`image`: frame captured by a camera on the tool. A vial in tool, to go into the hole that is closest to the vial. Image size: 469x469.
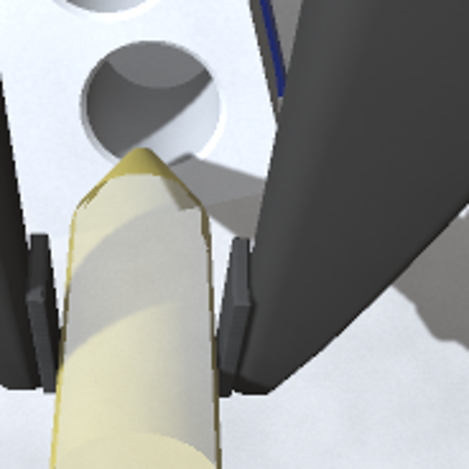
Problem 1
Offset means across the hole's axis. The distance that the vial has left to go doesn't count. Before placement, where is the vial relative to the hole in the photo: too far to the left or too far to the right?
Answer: It's too far to the left.

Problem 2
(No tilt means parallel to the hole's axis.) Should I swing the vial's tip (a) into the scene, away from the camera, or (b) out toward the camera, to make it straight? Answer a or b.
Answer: a

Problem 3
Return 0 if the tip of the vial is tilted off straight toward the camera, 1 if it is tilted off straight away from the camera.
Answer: 0

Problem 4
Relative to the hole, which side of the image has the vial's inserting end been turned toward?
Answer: Left

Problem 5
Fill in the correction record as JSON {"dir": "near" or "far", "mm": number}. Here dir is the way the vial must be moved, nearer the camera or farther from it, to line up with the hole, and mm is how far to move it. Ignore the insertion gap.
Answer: {"dir": "near", "mm": 6.6}

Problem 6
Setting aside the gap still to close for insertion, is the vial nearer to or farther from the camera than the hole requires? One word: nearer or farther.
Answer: farther
